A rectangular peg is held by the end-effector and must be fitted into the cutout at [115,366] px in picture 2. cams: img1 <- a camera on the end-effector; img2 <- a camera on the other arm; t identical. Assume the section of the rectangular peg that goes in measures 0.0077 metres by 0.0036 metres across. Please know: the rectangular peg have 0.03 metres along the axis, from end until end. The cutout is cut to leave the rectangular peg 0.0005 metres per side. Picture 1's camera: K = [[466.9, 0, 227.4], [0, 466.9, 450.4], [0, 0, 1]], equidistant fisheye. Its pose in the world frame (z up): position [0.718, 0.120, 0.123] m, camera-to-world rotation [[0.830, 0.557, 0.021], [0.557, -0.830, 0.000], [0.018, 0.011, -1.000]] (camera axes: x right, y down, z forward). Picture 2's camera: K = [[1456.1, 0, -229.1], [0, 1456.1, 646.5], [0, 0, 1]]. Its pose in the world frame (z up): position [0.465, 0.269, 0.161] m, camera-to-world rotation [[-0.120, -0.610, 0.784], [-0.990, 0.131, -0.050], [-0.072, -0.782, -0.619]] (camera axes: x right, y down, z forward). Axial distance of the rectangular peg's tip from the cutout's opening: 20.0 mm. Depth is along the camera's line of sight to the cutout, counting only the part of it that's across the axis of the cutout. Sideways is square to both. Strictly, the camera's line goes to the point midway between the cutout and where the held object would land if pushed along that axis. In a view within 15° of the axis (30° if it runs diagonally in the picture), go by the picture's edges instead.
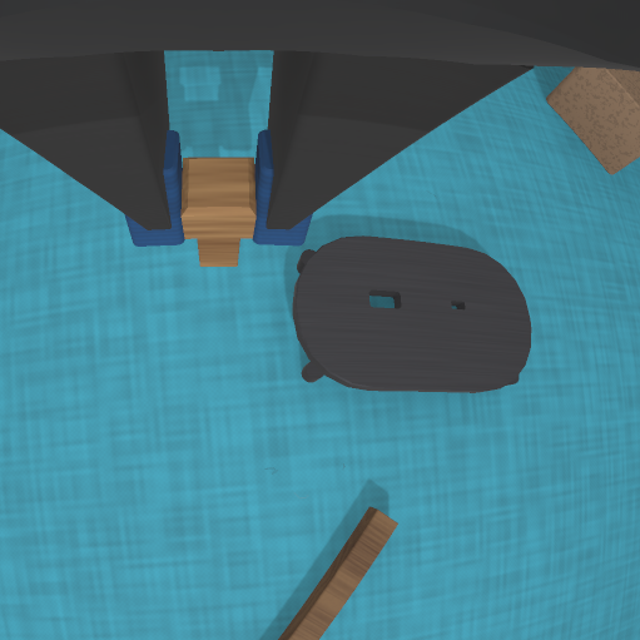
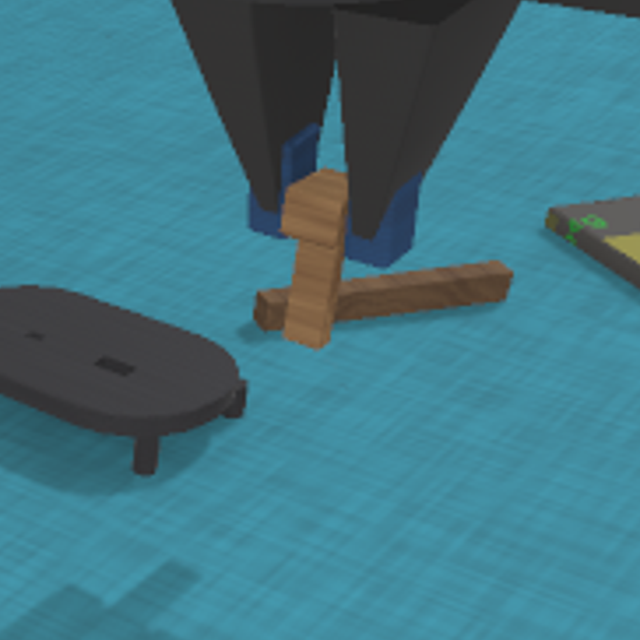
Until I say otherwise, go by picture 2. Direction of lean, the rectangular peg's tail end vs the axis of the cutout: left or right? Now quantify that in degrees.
0°
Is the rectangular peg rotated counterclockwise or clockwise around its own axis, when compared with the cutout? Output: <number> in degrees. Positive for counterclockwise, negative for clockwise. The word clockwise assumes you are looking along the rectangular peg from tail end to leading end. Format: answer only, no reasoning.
-1
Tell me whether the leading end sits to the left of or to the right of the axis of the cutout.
Right
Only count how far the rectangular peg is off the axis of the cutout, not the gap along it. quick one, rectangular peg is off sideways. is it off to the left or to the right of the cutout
to the right
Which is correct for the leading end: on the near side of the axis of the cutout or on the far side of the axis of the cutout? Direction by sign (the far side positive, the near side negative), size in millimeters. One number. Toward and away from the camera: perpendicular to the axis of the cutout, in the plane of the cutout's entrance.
-23.7
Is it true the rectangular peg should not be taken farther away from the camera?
No
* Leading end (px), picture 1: x=218, y=259
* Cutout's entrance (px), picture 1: x=385, y=299
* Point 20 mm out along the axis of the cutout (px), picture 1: x=415, y=272
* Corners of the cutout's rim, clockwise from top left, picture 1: x=368, y=289, x=400, y=291, x=401, y=308, x=370, y=307
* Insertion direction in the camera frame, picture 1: [-0.02, -0.01, 1.00]
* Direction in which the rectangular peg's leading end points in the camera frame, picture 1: [-0.02, -0.01, 1.00]
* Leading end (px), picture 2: x=305, y=341
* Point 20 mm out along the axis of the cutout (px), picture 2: x=122, y=277
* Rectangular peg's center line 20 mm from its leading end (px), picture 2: x=323, y=237
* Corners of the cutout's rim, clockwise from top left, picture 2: x=91, y=363, x=105, y=355, x=138, y=368, x=124, y=376
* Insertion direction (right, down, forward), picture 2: [0.07, 0.78, 0.62]
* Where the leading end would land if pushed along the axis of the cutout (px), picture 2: x=289, y=436
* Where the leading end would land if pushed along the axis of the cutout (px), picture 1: x=218, y=290
